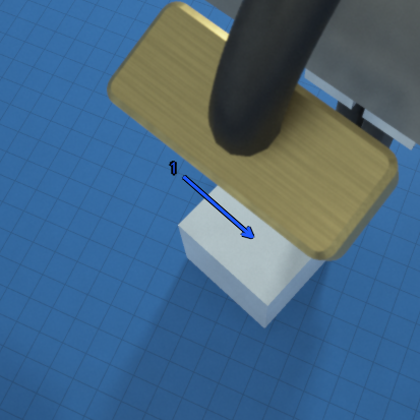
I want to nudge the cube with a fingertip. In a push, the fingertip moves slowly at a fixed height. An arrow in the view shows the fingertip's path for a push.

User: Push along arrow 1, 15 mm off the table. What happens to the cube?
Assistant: It slides along with almost no turn.
